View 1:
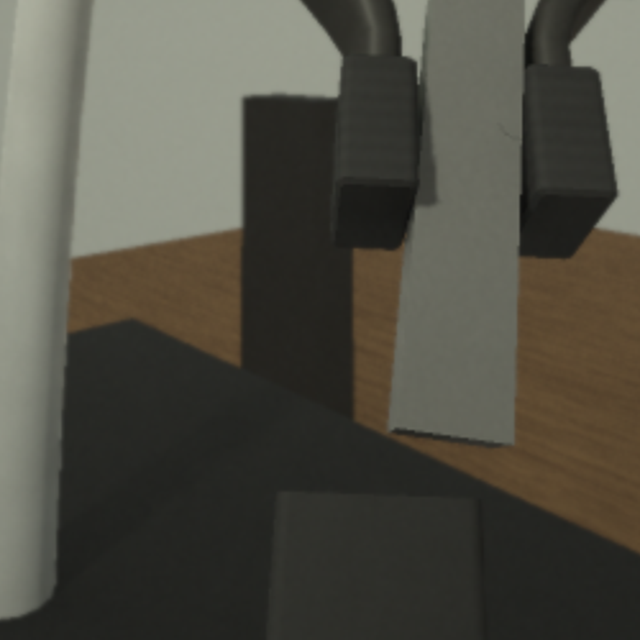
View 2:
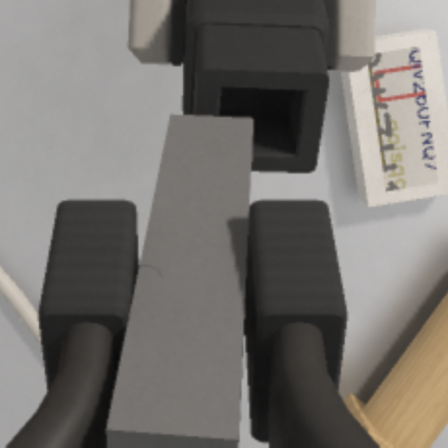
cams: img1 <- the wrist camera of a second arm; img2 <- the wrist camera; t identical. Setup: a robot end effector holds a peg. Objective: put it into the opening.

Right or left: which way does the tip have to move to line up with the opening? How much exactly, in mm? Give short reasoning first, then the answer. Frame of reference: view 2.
Tip at (211, 151), opening at (259, 123)
Gap along the axis ≈ 5.4 mm
Pushed straight in, it lands at (210, 123)
Its miss has a component of 48.8 px left
Scale that way ≈ 7.72 px/mm
Offset = 48.8 / 7.72 = 6.3 mm
Answer: 6.3 mm right
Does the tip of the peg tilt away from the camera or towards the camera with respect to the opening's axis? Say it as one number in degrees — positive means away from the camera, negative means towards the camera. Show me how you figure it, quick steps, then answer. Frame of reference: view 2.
If it were straight, the peg would be seen about 41° from end-on
It's seen about 35° from end-on
Its tail end leans 41 - 35 = 6° towards the camera, so its tip points away from the camera
Answer: 6
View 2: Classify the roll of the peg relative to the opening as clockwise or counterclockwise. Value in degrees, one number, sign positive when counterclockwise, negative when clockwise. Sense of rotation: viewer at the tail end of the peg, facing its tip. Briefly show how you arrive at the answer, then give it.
Across its tip, its midline runs from (170, 149) to (252, 153)
Matched to the opening, that would run from (170, 147) to (251, 155)
So it's rolled about 3° counterclockwise
Answer: 3
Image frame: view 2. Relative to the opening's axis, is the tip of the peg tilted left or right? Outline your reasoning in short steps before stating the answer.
Tip at (211, 151)
30 mm back along its center line: (189, 333)
If it were straight, that would be at (216, 359)
The difference has a component of 24.5 px left
At about 10.48 px/mm, that's 24.5 / 10.48 = 2.3 mm
Its tail end leans asin(2.3 / 30) = 4° that way, so its tip points right
Answer: right
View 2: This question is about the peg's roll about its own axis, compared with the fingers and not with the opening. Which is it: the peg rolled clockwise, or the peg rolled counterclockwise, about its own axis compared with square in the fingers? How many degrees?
0 degrees
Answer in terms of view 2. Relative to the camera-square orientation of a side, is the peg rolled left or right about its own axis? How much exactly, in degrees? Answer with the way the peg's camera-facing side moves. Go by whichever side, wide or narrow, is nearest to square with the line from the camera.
5 degrees left
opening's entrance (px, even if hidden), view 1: (376, 506)
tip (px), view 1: (447, 438)
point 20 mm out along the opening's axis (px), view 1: (380, 268)
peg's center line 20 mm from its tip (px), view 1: (460, 214)
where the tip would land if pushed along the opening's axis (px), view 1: (449, 509)
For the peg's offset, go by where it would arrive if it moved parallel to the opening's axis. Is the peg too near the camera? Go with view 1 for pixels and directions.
No
